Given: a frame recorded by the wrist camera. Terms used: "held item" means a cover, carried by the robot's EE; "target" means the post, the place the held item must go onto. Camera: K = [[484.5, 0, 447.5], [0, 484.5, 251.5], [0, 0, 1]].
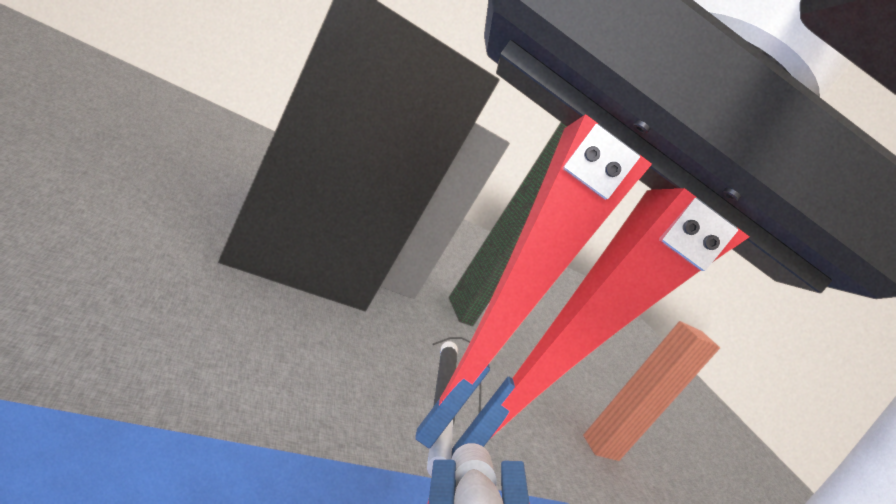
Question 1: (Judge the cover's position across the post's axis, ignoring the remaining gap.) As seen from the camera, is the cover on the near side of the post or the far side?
near

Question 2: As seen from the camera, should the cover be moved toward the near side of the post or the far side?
far

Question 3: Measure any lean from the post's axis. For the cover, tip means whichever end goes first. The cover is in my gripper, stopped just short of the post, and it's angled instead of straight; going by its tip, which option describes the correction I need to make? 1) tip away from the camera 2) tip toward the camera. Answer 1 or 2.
2

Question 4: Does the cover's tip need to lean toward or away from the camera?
It needs to lean toward the camera.

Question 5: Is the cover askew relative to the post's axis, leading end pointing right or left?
Left

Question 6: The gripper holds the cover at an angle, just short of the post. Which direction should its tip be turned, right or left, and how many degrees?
Right, 3 degrees
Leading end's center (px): x=471, y=463
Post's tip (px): x=438, y=467
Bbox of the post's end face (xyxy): [426, 456, 451, 479]
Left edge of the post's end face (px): x=426, y=467
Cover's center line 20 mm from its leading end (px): x=476, y=494
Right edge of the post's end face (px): x=451, y=468
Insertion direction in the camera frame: [0.03, -0.11, 0.99]
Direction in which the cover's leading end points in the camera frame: [-0.03, -0.01, 1.00]
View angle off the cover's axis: 25 degrees
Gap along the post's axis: 7 mm
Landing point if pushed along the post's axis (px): x=470, y=452
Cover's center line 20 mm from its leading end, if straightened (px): x=472, y=500
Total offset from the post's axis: 12 mm
